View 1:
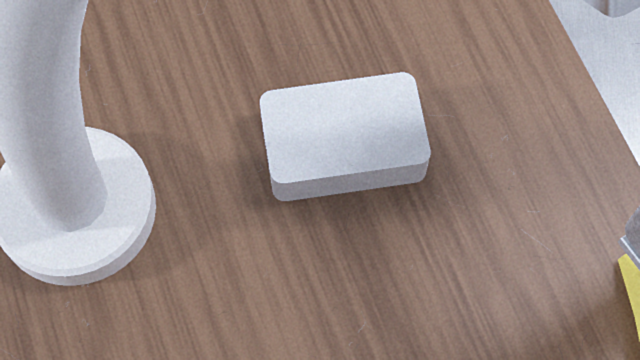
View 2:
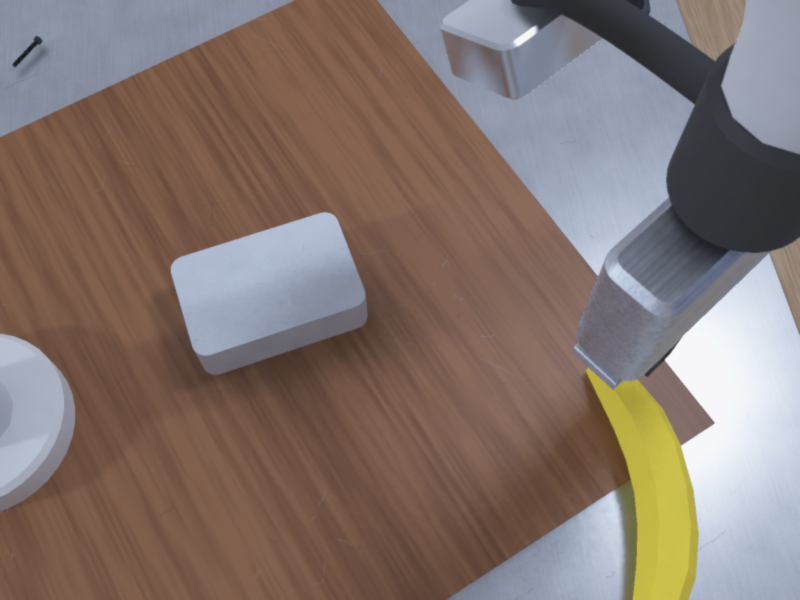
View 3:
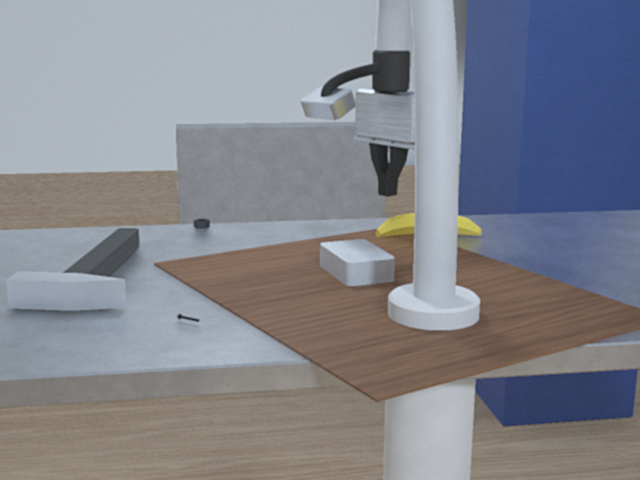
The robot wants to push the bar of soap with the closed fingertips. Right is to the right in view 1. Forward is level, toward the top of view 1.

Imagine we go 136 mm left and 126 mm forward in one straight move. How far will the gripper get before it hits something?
All the way
